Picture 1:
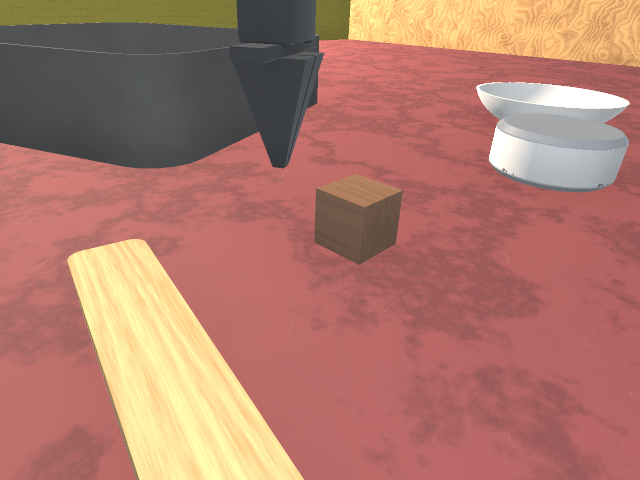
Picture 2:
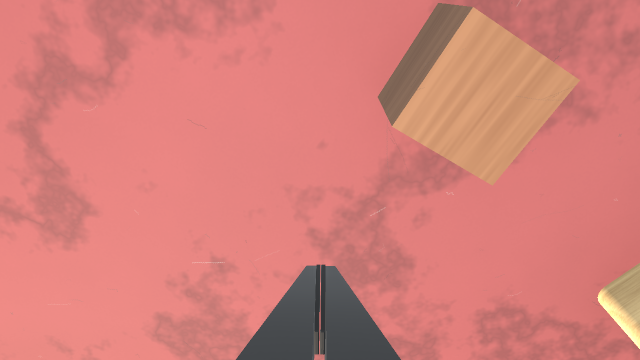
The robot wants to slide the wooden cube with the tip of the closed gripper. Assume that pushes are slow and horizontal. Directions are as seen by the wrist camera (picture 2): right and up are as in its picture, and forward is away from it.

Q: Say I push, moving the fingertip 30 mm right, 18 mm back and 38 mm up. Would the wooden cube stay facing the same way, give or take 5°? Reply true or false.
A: true

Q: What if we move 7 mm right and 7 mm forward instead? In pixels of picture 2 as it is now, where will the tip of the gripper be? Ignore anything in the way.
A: (344, 269)

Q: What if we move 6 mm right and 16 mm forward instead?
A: (338, 263)

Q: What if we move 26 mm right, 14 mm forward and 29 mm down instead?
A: (403, 355)

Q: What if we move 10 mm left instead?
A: (285, 274)
